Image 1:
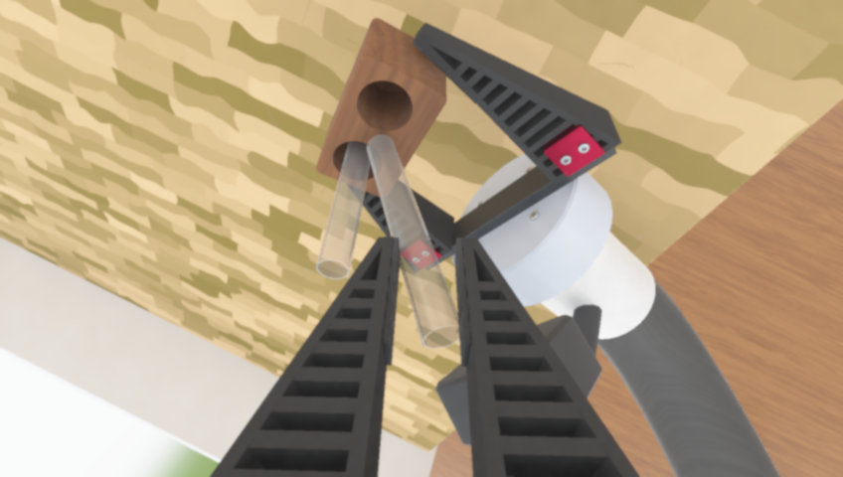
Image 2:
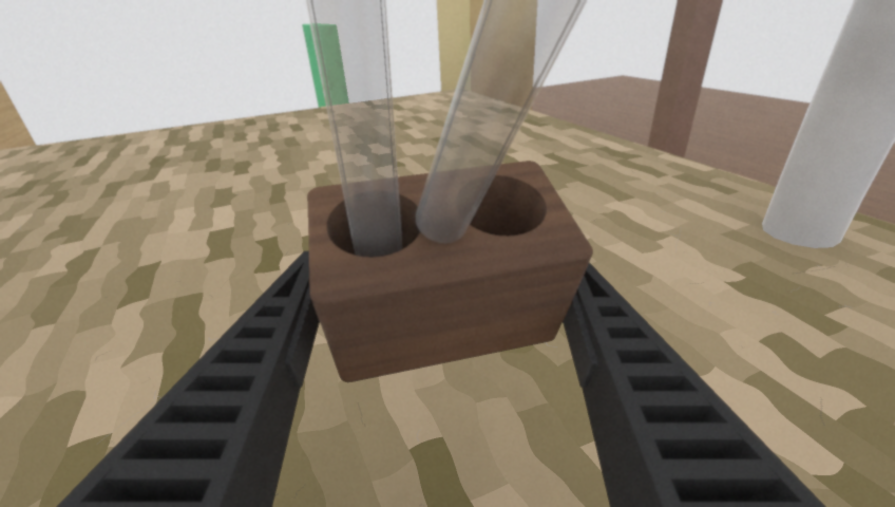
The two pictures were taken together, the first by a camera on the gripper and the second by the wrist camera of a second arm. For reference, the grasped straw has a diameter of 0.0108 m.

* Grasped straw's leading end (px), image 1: (380, 146)
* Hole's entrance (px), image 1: (384, 107)
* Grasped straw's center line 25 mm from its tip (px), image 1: (393, 185)
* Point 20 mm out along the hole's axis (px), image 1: (379, 139)
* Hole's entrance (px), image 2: (501, 203)
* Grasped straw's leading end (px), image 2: (441, 220)
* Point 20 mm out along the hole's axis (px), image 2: (514, 124)
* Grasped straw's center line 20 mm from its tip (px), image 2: (469, 153)
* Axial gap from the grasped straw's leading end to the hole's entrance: 2 mm
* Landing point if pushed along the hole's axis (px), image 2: (441, 228)
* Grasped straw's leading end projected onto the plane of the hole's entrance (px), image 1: (381, 143)
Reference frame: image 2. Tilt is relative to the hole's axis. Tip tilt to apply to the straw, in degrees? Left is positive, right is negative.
-13°
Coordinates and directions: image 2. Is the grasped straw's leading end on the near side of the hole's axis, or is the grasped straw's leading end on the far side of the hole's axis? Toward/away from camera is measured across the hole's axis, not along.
Near side
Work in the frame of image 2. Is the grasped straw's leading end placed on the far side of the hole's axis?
No
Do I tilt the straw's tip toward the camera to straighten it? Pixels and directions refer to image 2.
Yes.
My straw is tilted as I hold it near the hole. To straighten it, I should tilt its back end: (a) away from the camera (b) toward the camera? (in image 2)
a
